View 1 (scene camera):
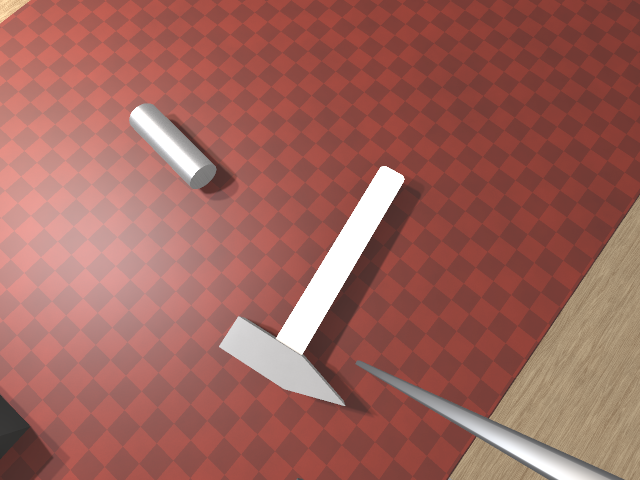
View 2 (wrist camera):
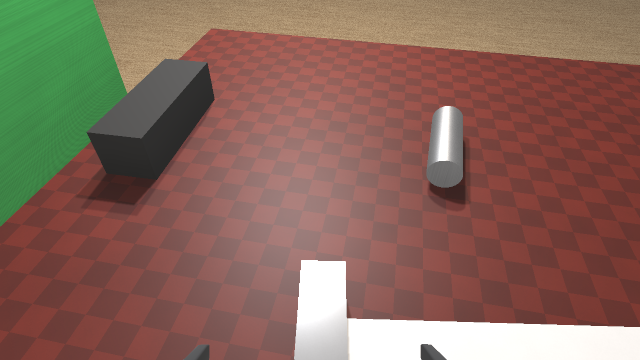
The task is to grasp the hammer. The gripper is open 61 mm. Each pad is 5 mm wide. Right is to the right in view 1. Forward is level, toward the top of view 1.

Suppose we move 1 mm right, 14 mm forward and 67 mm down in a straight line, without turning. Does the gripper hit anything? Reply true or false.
false
